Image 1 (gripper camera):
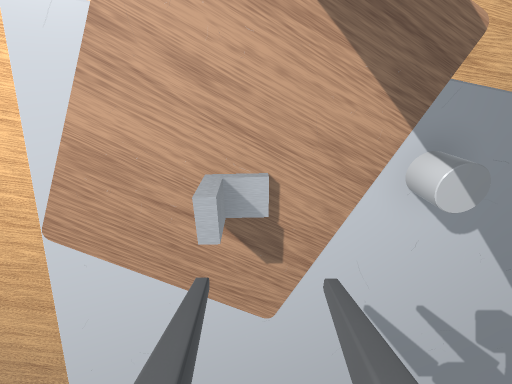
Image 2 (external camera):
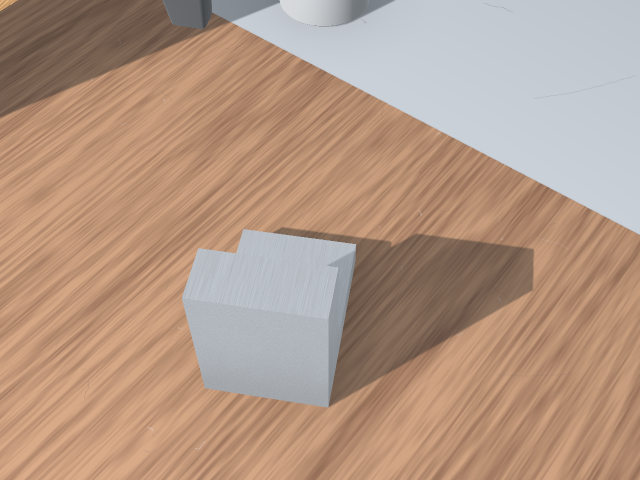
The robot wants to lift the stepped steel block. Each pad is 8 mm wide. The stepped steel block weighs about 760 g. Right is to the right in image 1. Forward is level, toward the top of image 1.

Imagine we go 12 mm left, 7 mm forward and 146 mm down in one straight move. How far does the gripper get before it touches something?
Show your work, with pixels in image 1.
Path of the gripper's tip: (266, 282) to (248, 179)
Height above the table: 157 mm to 11 mm
After 94 mm, a finger hits the stepped steel block at (211, 198).
Answer: About 94 mm
